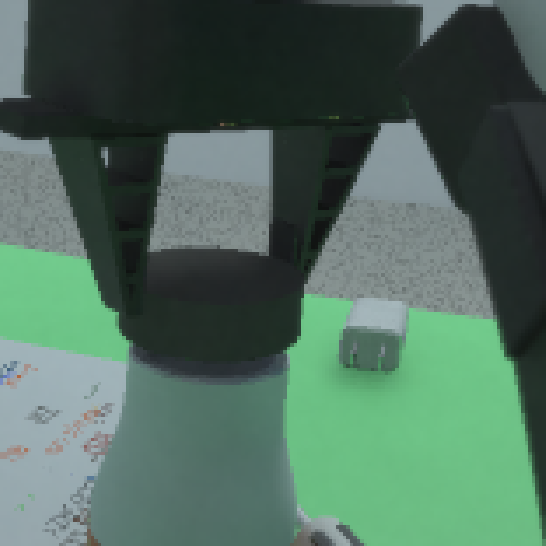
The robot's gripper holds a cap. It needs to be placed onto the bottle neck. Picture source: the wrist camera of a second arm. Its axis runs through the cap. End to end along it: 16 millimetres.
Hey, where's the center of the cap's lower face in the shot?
[209, 328]
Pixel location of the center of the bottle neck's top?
[210, 350]
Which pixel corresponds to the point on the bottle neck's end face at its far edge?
[212, 325]
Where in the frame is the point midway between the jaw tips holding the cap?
[207, 298]
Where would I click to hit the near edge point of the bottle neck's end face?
[207, 379]
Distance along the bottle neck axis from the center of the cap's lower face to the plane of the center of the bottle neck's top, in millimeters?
6.5 mm
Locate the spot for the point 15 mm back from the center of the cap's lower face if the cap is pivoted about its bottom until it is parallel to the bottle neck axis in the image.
[213, 275]
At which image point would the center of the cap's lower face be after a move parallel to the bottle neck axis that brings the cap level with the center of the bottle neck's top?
[207, 350]
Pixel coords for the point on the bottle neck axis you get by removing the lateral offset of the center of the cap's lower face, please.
[212, 328]
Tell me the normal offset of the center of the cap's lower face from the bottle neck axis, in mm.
0.8 mm
